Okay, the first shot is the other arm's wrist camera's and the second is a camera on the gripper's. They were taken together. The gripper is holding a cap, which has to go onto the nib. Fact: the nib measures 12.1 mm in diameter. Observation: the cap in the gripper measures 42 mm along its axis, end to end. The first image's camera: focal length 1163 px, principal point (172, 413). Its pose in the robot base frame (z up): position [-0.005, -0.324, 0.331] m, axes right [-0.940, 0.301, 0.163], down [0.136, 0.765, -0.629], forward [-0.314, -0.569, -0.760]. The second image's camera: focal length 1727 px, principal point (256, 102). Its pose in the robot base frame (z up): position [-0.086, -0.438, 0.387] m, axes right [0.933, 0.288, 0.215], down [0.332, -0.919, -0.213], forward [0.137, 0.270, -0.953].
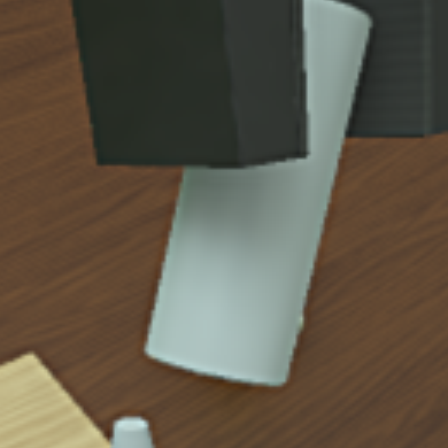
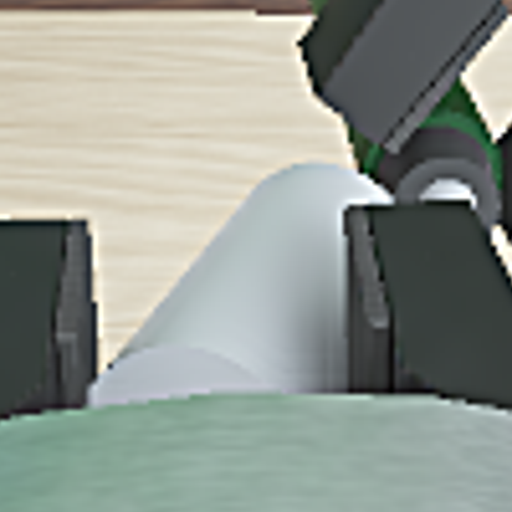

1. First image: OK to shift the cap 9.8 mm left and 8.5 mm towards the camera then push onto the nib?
Not yet. Tilt the cap's tail end 13° left and 11° towards the camera, pivoting on its leading end. Then make that move, and slide it straight on.
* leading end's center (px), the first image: (215, 367)
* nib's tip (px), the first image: (131, 424)
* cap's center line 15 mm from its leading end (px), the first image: (243, 243)
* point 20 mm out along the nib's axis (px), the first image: (125, 249)
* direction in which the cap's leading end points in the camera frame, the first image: [-0.21, 0.96, 0.16]
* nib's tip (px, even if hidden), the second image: (454, 230)
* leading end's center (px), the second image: (322, 247)
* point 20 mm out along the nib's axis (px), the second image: (489, 315)
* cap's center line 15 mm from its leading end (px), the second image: (282, 309)
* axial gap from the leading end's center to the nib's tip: 3.6 mm
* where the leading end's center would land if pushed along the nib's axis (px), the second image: (319, 233)
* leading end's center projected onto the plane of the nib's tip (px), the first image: (215, 396)
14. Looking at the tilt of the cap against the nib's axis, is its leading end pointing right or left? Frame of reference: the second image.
right
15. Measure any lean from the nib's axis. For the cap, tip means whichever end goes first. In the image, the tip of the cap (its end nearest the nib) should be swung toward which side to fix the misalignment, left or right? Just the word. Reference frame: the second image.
left
